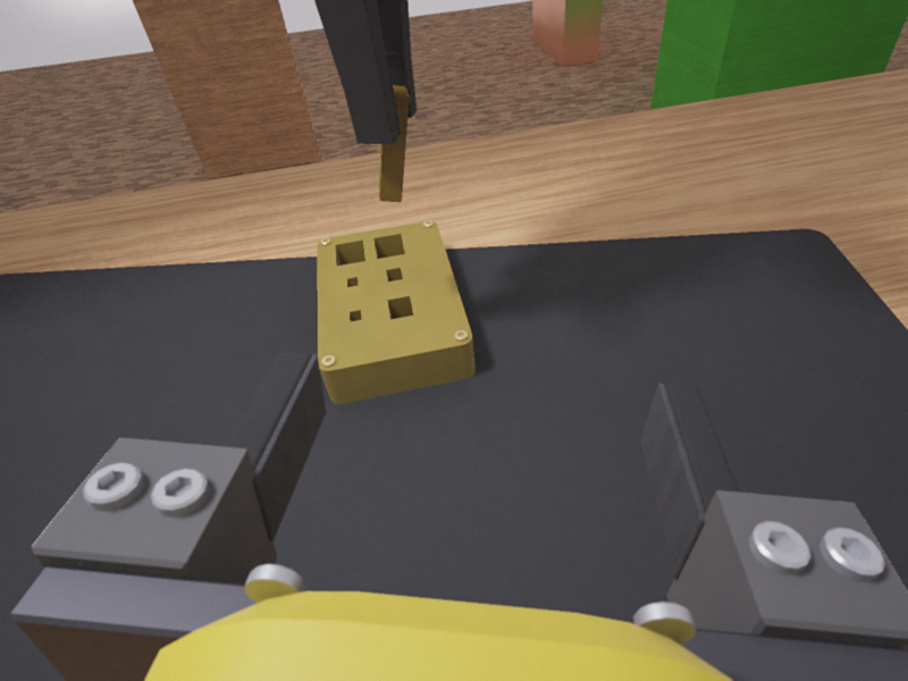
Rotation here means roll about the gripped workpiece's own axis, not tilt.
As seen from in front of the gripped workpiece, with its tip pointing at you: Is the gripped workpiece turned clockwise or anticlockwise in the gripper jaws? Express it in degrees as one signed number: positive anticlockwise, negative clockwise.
-19

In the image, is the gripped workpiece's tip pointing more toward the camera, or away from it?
away

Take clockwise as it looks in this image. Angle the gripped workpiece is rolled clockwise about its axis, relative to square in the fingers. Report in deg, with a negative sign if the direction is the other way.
-19

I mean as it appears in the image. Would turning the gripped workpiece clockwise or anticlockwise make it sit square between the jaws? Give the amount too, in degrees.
19° clockwise
